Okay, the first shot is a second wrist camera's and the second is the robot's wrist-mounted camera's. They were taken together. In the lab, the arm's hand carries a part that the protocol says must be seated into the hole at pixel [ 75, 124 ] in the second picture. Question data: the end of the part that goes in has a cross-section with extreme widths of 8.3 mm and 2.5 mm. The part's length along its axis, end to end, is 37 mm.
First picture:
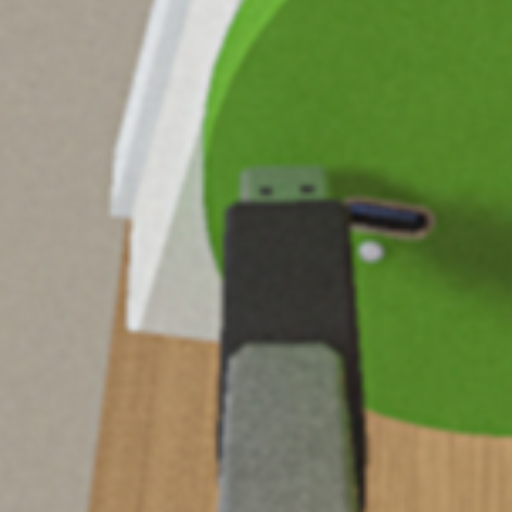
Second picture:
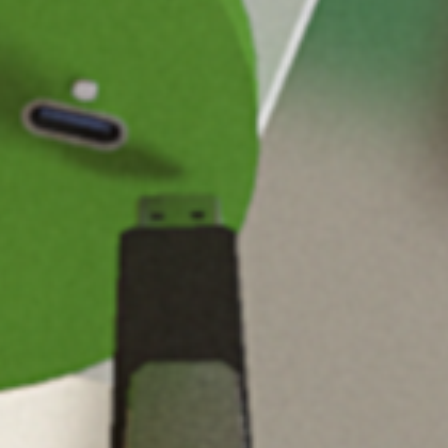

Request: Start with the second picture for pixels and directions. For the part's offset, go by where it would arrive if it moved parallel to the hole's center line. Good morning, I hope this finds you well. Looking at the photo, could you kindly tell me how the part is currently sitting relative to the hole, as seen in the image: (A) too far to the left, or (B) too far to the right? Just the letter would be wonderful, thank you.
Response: B
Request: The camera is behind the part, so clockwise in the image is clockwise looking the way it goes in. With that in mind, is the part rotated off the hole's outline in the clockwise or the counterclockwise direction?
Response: It's rotated off in the counterclockwise direction.
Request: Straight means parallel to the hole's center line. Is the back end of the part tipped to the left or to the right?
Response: right
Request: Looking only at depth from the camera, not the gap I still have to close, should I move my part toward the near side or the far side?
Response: Toward the near side.
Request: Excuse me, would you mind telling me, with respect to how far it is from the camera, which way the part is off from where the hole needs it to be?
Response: Too far from the camera
